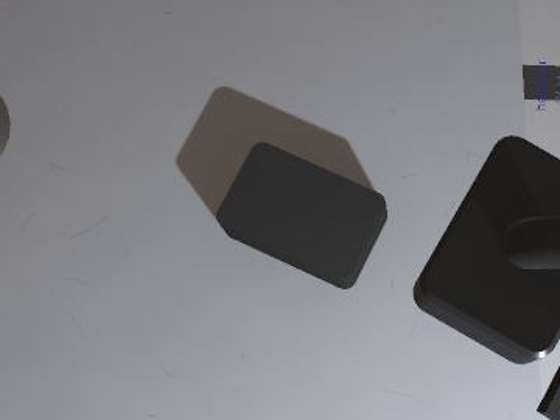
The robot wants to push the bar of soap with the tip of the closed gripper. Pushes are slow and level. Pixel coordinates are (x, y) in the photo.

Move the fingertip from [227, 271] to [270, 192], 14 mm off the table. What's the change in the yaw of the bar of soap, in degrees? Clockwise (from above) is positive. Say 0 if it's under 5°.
34
